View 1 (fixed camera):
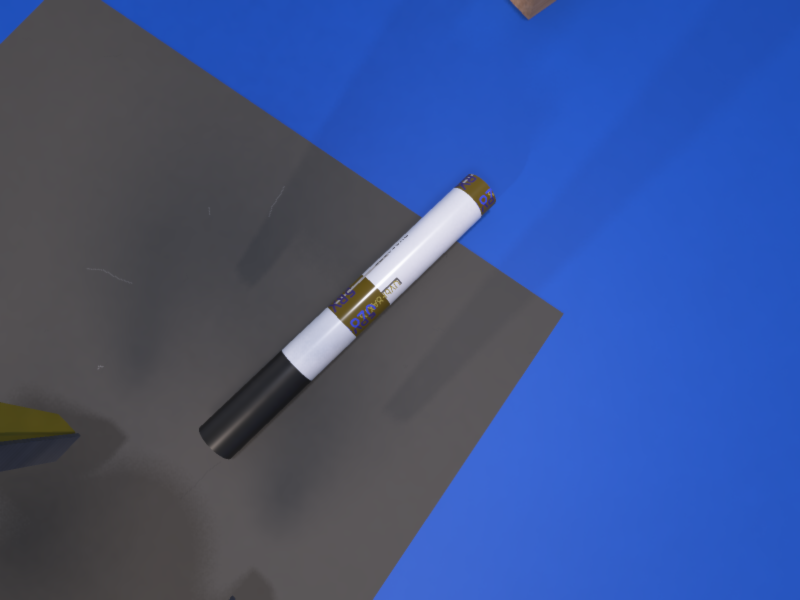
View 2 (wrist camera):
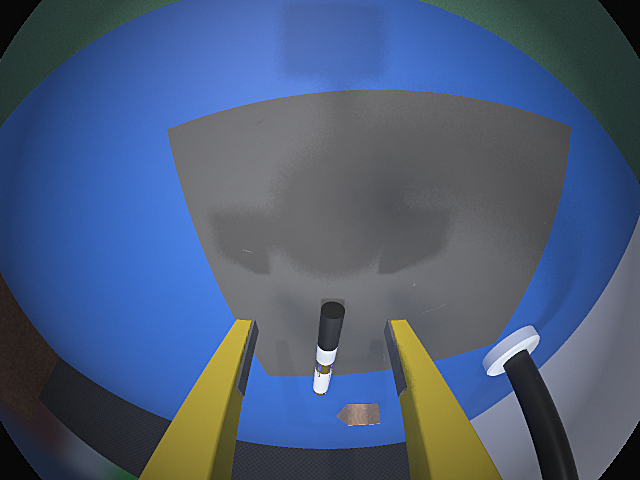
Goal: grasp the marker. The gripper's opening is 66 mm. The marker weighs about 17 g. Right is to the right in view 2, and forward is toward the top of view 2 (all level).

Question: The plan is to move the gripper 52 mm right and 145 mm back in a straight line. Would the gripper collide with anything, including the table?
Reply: No.
